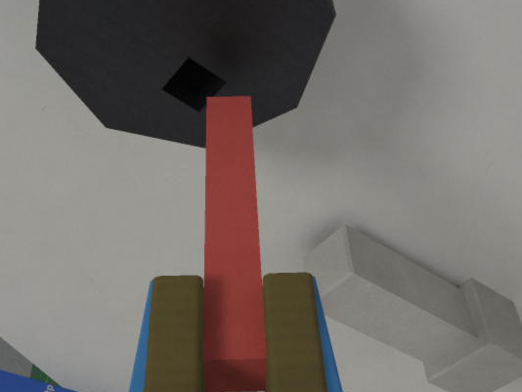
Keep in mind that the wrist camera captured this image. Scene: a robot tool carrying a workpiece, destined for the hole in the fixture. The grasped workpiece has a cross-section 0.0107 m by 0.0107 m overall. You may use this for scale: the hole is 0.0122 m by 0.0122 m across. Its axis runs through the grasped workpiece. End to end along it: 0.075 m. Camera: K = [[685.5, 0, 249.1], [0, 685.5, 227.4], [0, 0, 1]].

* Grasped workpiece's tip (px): x=229, y=114
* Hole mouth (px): x=194, y=85
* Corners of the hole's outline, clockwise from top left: x=188, y=57, x=226, y=82, x=199, y=112, x=161, y=89
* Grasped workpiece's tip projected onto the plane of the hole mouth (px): x=228, y=85
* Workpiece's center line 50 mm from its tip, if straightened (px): x=232, y=267
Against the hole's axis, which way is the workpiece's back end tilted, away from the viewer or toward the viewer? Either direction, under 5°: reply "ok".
ok
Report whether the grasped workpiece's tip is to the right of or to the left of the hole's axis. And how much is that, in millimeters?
Right, 9.0 mm
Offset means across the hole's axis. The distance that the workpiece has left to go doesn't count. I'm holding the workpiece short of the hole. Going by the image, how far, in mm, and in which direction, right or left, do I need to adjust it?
9.0 mm, left
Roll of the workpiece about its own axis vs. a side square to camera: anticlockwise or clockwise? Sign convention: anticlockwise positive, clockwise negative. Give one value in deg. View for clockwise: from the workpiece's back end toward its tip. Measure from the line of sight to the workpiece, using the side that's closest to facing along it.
0
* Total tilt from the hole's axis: 0°
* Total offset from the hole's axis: 9.0 mm
